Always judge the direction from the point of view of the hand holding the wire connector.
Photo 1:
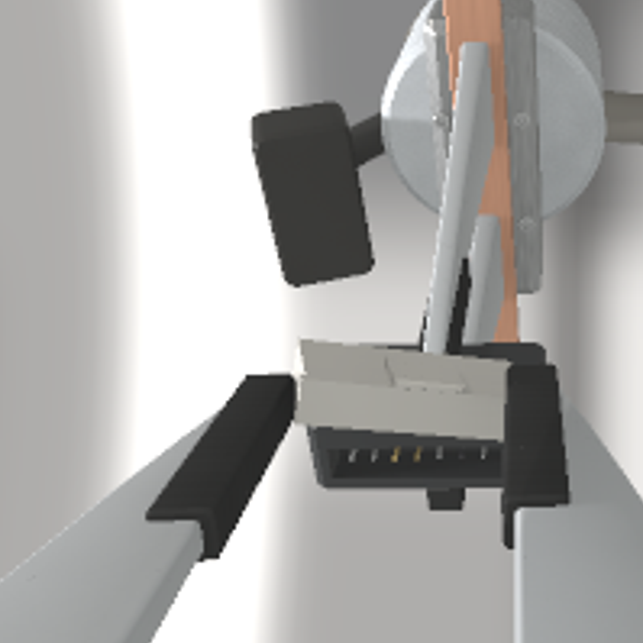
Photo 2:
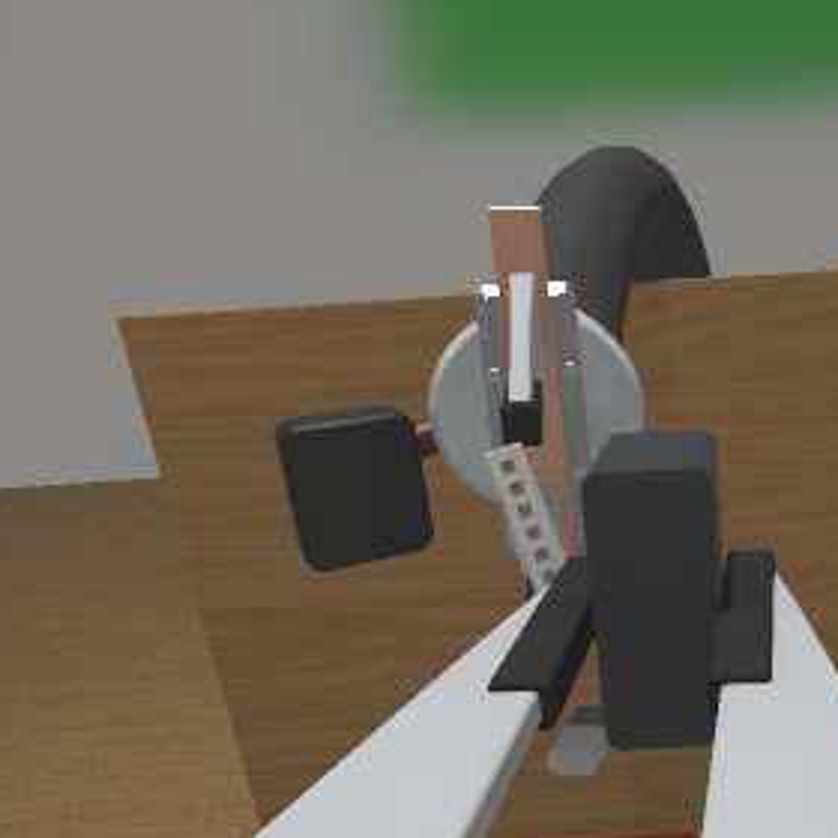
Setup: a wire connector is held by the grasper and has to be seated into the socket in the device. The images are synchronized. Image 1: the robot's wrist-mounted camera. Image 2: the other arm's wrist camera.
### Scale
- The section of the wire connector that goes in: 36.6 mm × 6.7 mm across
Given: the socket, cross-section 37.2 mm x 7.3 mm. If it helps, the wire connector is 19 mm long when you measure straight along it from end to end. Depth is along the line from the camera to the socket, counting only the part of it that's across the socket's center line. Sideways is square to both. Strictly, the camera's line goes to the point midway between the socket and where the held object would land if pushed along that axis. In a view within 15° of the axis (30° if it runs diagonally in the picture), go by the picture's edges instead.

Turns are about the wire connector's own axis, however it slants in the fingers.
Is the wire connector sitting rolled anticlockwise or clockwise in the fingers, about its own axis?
Clockwise

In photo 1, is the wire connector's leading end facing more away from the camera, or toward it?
Away

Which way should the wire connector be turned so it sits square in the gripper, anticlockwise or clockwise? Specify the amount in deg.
Anticlockwise, 15 deg
